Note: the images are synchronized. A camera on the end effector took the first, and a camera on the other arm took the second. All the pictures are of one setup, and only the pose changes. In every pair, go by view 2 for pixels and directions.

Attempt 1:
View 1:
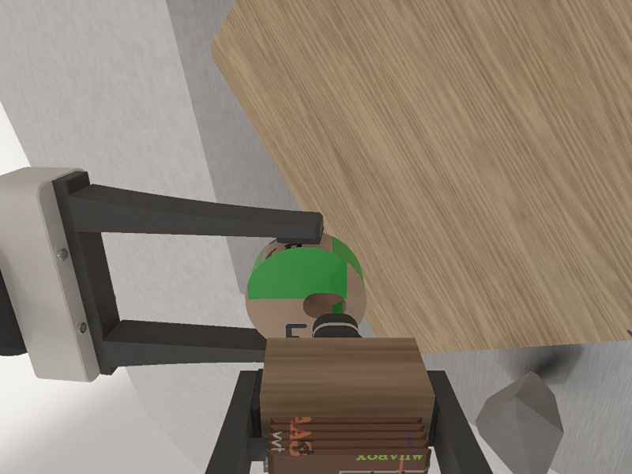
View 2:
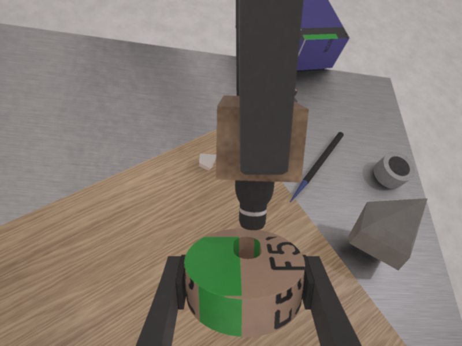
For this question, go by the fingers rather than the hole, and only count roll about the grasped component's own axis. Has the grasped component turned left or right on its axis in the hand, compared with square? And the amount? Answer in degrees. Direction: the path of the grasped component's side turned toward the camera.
1° left
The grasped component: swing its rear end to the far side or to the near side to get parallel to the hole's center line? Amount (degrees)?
2° to the near side
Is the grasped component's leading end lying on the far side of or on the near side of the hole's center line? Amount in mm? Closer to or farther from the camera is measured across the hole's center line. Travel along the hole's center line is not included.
3.9 mm to the far side
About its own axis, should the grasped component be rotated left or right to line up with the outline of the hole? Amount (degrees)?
1° right
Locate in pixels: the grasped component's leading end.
[251, 222]
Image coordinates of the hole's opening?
[247, 247]

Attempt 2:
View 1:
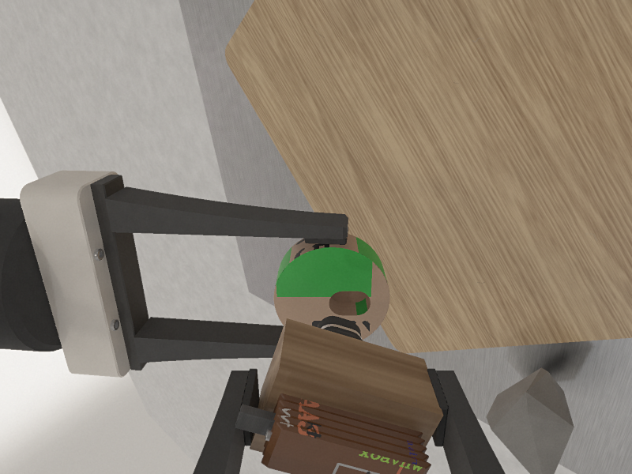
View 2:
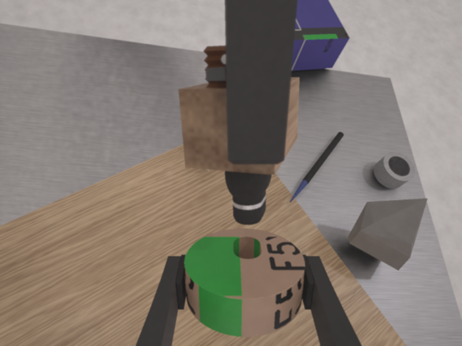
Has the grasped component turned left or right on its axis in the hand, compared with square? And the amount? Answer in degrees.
19° left
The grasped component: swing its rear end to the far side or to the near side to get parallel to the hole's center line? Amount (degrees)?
0°
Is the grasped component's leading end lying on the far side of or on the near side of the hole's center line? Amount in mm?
4.9 mm to the near side
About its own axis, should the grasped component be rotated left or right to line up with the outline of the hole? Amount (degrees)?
19° right
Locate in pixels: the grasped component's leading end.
[249, 215]
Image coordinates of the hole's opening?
[247, 247]

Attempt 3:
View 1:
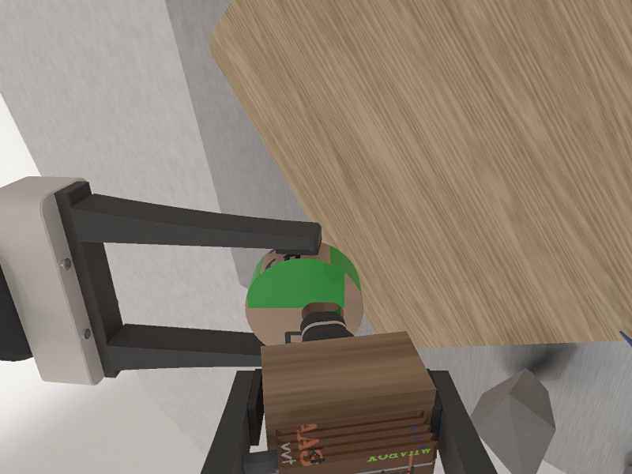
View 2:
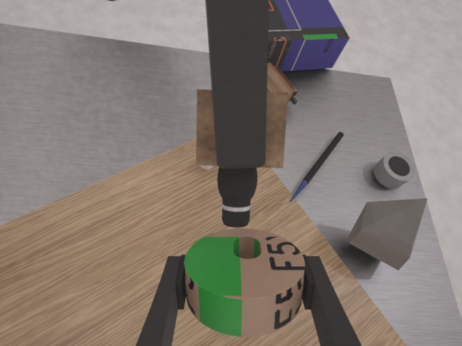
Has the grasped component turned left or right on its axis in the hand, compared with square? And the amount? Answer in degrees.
0°
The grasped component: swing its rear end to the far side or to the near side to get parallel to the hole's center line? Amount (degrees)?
9° to the near side
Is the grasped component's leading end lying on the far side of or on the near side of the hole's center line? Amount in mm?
0.5 mm to the near side
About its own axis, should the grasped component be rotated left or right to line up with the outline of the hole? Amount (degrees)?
0°
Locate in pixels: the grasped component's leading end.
[235, 221]
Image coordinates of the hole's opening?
[247, 247]

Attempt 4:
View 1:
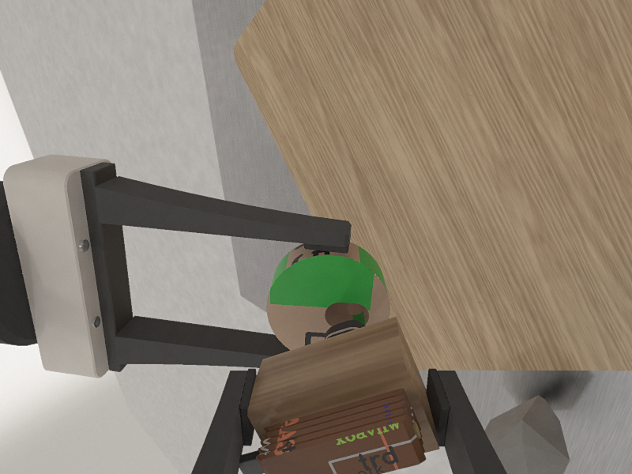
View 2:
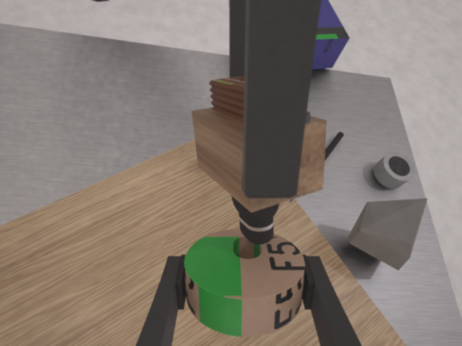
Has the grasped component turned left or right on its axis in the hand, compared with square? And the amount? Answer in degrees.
22° right
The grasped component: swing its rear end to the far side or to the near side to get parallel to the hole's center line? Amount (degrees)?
4° to the far side
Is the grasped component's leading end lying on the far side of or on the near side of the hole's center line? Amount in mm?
0.3 mm to the far side
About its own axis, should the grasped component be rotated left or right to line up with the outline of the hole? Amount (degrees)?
26° left
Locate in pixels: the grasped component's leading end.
[256, 234]
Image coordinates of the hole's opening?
[247, 247]

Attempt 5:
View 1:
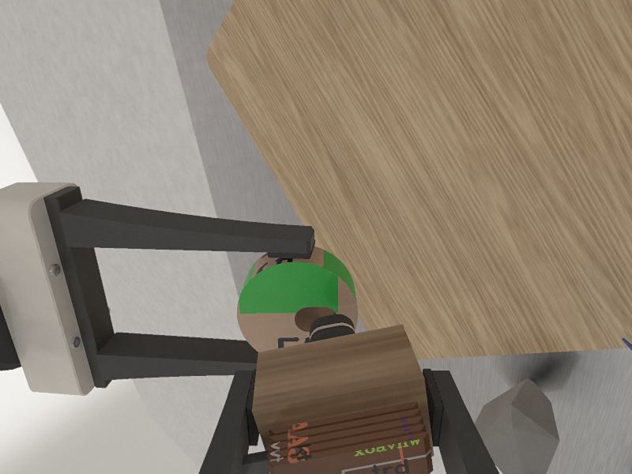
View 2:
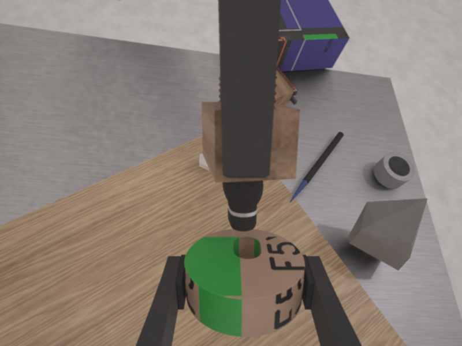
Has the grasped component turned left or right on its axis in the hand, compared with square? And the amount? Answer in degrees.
11° right
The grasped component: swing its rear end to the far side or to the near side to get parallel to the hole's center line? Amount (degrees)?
4° to the near side
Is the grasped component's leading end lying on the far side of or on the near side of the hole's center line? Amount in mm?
5.5 mm to the far side
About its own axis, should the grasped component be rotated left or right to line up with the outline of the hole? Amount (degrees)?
10° left
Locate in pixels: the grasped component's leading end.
[241, 223]
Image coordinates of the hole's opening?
[247, 247]
